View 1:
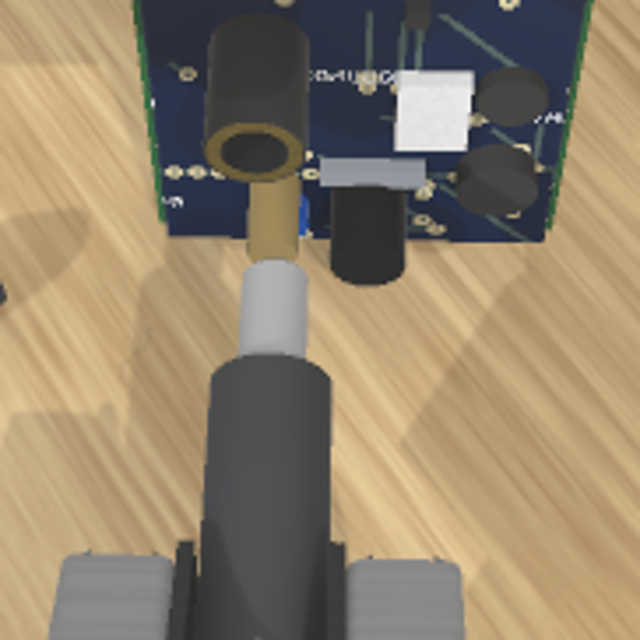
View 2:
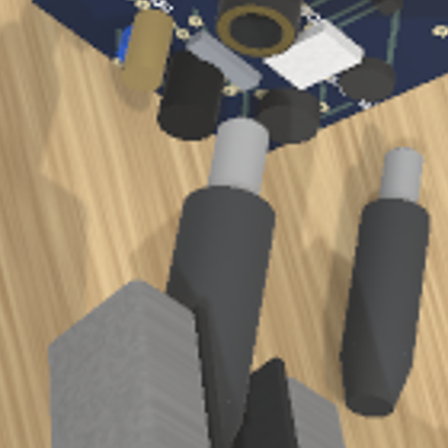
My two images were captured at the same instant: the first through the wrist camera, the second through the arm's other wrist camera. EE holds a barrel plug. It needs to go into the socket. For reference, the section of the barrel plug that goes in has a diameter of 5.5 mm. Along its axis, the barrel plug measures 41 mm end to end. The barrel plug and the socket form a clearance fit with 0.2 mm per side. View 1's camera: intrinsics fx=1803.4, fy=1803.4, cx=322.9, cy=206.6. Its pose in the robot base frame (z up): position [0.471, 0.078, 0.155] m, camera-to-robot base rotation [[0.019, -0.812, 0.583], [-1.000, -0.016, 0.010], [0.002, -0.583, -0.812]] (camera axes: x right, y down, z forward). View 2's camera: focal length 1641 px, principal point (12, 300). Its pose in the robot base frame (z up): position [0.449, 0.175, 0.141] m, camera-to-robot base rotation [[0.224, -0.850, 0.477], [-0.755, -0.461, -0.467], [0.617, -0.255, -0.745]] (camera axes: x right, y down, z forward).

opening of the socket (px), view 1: (254, 152)
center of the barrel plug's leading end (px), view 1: (275, 270)
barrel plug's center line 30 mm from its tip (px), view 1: (262, 610)
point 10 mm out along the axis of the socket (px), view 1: (249, 248)
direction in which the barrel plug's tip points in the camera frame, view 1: [0.02, -0.80, 0.59]
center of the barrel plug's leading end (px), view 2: (244, 128)
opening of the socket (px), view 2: (255, 31)
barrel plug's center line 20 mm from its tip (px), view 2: (215, 286)
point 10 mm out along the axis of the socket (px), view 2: (241, 104)
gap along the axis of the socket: 11.3 mm
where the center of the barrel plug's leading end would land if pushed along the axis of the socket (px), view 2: (260, 46)
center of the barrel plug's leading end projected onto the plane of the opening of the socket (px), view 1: (280, 162)
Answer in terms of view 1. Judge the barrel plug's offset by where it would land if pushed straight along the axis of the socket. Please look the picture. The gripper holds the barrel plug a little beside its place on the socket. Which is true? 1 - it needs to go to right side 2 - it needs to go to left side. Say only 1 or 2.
2
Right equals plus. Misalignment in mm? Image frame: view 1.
2.2 mm
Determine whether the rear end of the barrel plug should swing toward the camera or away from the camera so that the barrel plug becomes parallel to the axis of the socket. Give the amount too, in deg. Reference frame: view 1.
away, 1°
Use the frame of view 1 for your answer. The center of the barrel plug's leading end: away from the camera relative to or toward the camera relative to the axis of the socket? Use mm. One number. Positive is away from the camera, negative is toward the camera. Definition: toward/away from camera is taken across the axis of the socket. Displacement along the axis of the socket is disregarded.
+1.2
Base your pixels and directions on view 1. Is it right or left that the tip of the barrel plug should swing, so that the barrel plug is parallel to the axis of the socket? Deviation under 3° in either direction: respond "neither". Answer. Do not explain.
neither
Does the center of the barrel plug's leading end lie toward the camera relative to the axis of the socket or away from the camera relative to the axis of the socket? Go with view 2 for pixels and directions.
away
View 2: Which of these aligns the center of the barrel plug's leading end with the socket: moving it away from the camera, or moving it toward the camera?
toward
